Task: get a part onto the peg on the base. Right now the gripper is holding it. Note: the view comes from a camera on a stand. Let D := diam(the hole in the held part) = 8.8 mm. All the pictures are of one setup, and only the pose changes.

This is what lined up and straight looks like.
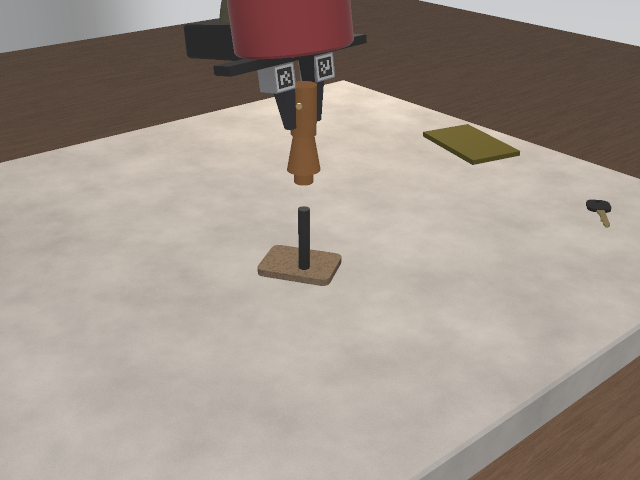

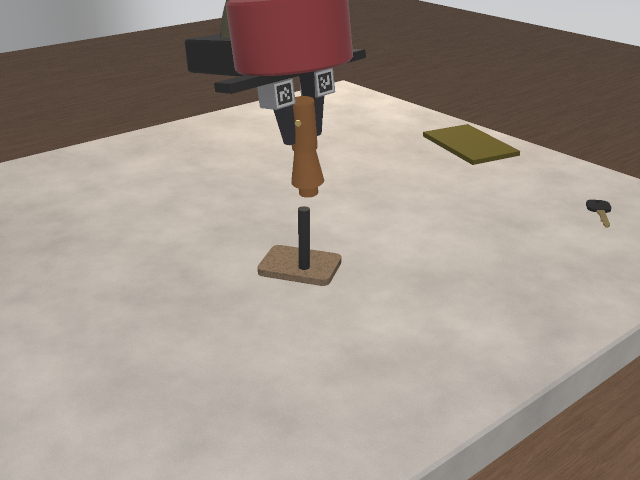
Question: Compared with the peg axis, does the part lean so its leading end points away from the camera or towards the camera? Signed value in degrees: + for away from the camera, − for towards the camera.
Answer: 4
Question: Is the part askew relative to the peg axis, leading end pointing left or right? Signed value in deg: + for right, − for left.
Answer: 4
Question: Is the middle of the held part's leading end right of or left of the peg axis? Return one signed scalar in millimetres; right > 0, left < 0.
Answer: 3.4
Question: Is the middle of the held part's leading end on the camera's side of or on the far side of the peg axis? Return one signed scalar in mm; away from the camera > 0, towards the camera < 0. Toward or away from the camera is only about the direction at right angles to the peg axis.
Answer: 3.9
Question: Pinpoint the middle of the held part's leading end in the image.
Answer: (308, 193)
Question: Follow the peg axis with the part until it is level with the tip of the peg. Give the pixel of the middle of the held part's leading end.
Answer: (308, 206)
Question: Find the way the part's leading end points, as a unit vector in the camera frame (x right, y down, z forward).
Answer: [0.07, 0.85, 0.53]

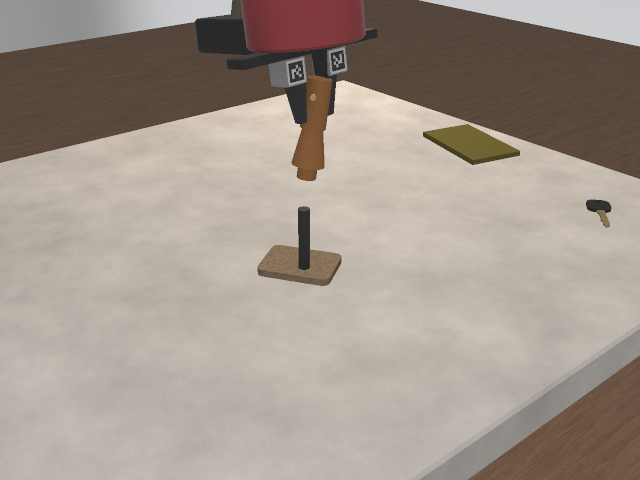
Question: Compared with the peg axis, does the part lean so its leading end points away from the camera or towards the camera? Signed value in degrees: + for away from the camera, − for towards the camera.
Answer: -7
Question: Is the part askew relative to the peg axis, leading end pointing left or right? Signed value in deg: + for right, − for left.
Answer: -7
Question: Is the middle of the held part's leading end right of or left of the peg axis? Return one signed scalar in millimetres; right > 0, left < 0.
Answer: 1.7
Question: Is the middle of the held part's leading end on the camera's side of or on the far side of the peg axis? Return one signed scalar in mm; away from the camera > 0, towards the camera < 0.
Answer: -1.4
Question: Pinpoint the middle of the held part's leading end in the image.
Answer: (306, 178)
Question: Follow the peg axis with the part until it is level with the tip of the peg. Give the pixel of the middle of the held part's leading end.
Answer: (306, 209)
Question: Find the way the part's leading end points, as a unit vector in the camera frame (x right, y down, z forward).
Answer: [-0.13, 0.93, 0.35]

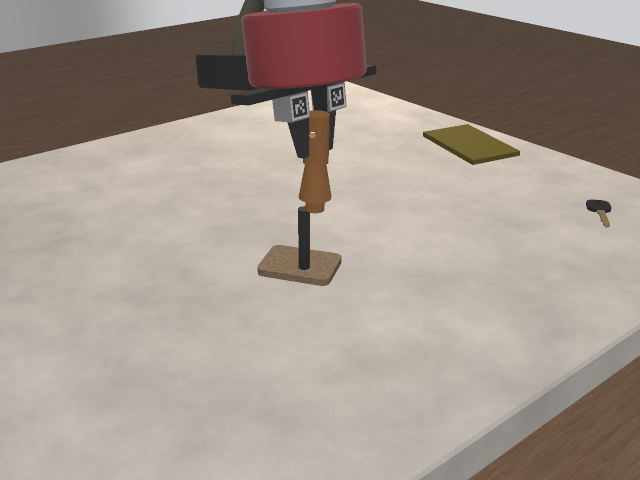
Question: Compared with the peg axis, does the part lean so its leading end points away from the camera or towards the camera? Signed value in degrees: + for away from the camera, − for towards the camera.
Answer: -2
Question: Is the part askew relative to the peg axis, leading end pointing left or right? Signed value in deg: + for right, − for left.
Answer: -1
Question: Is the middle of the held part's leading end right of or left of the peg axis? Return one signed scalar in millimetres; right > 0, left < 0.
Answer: 7.6
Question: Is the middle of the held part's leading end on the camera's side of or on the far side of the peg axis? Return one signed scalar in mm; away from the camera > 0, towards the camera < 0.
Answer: -3.6
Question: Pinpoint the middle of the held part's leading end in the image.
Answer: (314, 209)
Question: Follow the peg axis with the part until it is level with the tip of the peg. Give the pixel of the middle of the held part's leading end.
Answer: (314, 211)
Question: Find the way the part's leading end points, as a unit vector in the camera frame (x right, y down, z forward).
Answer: [-0.02, 0.90, 0.43]

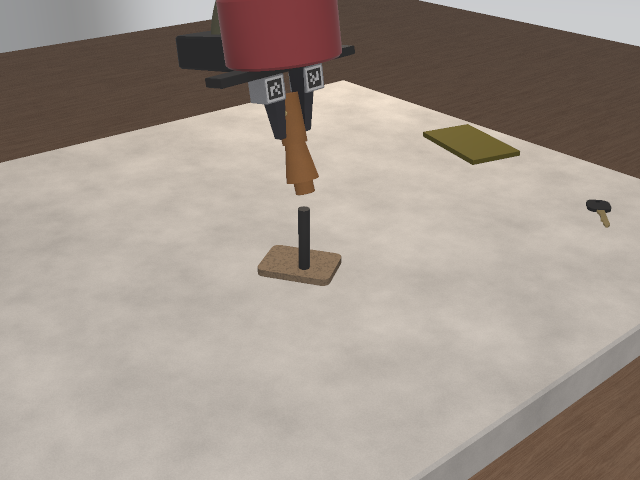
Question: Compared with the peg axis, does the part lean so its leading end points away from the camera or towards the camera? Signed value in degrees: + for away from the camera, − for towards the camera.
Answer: -14
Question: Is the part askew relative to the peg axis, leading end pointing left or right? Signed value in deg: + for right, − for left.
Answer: 11
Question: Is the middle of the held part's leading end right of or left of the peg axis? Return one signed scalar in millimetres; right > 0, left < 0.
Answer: 1.1
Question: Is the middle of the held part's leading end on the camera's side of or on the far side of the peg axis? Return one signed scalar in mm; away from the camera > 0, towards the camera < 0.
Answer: -1.2
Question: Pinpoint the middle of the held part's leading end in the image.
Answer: (305, 192)
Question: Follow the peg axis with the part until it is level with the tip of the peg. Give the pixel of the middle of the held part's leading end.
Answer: (305, 209)
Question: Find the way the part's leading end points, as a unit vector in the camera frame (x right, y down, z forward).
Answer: [0.20, 0.95, 0.23]

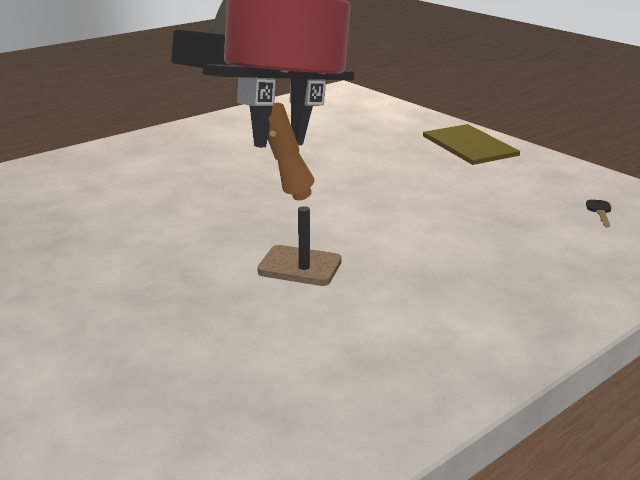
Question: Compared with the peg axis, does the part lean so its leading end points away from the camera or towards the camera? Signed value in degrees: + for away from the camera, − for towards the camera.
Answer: 10
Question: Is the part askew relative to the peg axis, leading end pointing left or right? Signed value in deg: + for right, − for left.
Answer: 17
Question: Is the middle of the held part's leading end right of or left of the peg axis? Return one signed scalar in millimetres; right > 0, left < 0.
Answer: -1.0
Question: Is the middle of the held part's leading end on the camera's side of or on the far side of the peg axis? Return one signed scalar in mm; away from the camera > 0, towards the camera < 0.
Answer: -4.0
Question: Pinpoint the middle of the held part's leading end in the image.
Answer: (302, 194)
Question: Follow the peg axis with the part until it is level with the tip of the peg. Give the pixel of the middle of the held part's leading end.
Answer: (302, 211)
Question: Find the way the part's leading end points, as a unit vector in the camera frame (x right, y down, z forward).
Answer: [0.28, 0.75, 0.60]

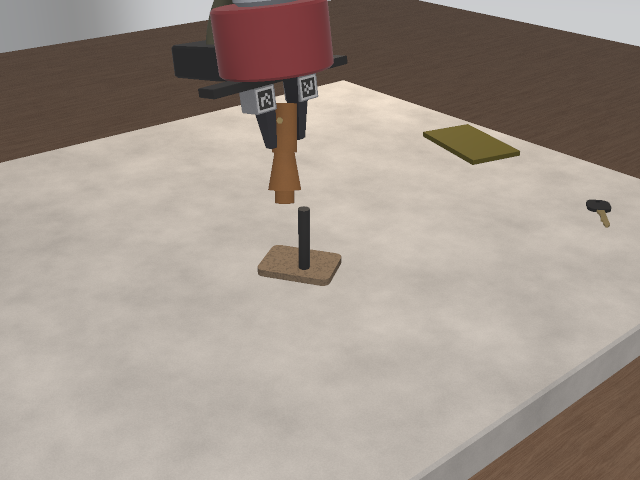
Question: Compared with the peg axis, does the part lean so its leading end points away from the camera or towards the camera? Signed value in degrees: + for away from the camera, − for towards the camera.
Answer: -20
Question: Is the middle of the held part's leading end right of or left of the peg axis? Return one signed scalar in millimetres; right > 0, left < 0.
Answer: -13.2
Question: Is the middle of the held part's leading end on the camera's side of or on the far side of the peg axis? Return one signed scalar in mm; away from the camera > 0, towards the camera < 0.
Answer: -0.1
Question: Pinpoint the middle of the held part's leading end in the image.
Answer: (284, 203)
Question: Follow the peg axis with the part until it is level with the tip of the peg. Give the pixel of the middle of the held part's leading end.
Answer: (284, 208)
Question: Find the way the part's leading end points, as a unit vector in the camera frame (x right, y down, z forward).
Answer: [0.00, 0.99, 0.14]

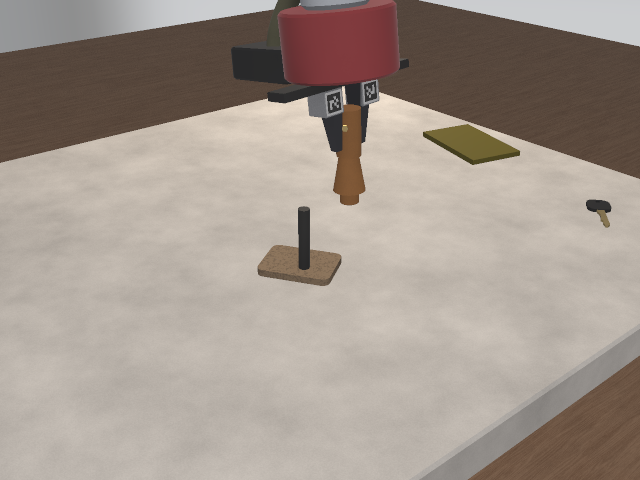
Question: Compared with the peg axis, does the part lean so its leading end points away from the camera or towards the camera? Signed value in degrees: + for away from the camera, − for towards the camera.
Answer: -2
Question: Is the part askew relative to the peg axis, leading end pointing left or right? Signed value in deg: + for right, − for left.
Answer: 2
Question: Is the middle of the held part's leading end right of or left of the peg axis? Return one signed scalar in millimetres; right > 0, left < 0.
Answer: 32.0
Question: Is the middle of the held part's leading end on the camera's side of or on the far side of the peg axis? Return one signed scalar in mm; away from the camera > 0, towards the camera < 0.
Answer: 10.4
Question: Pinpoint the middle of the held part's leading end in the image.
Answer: (349, 201)
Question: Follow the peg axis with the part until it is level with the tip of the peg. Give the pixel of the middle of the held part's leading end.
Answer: (349, 202)
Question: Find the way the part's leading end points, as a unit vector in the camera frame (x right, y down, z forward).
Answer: [0.03, 0.90, 0.43]
